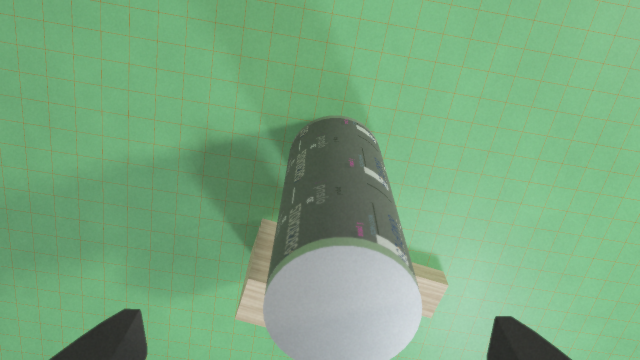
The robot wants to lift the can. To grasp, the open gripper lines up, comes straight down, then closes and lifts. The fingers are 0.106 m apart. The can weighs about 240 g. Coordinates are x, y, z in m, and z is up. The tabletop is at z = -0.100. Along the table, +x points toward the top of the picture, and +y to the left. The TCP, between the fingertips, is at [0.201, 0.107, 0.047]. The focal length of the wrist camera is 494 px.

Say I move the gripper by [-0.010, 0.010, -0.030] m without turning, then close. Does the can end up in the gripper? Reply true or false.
true

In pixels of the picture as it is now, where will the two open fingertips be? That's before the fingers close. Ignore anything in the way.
[147, 295] and [433, 300]

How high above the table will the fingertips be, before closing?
0.117 m

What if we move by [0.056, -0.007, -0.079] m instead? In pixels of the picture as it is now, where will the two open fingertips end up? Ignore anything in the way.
[206, 87] and [468, 91]

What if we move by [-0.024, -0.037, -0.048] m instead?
[280, 294] and [536, 299]

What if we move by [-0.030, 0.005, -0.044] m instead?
[178, 311] and [435, 316]

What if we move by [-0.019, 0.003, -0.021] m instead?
[163, 331] and [456, 337]

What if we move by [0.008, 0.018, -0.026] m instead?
[115, 260] and [419, 266]

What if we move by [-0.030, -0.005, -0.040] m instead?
[200, 318] and [461, 323]

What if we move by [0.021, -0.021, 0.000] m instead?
[206, 275] and [573, 282]
